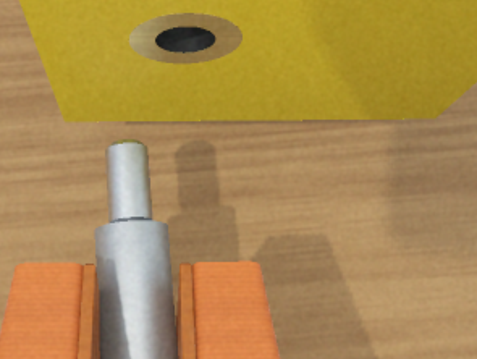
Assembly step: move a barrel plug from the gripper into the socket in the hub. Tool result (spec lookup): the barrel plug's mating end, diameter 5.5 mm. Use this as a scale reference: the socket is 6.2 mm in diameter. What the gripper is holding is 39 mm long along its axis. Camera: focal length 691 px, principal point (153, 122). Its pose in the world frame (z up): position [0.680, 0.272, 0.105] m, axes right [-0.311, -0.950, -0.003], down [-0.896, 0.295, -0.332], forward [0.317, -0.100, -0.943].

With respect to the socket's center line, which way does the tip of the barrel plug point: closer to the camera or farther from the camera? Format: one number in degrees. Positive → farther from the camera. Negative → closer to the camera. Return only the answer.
0.0
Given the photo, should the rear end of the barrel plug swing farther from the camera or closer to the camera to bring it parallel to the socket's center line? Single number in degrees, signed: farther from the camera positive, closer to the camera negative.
0.0
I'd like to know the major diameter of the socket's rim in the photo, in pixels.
61
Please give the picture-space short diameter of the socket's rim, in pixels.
27
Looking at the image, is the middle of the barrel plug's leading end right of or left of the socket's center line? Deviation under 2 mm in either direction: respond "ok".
left
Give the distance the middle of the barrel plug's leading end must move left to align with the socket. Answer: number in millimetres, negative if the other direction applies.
-7
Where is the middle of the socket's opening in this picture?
(185, 40)
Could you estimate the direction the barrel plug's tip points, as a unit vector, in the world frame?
[0.97, -0.24, 0.00]
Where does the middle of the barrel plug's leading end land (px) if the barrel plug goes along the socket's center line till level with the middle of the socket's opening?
(126, 111)
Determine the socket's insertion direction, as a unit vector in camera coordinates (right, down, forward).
[-0.01, -0.94, 0.33]
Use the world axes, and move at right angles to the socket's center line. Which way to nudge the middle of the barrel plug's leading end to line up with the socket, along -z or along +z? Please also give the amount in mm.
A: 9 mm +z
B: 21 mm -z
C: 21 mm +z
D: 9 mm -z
C
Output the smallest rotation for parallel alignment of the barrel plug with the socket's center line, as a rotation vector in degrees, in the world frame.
[0, 0, -4]
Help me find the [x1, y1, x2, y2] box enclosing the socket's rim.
[155, 26, 215, 52]
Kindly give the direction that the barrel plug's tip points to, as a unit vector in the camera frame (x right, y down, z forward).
[-0.07, -0.94, 0.33]
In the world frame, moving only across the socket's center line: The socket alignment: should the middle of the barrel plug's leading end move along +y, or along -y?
-y
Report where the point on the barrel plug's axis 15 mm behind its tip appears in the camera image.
(133, 260)
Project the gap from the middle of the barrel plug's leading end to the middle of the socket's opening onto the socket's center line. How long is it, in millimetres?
4 mm
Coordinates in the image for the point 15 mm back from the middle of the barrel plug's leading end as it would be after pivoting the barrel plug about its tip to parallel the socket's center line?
(125, 261)
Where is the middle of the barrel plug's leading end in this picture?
(126, 143)
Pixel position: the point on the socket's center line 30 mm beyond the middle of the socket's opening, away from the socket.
(193, 346)
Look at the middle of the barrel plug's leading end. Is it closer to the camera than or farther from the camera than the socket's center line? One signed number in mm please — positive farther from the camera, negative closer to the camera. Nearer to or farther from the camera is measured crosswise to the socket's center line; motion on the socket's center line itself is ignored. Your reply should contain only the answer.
21
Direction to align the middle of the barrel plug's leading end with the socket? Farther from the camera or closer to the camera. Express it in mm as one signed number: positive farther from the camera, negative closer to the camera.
-21
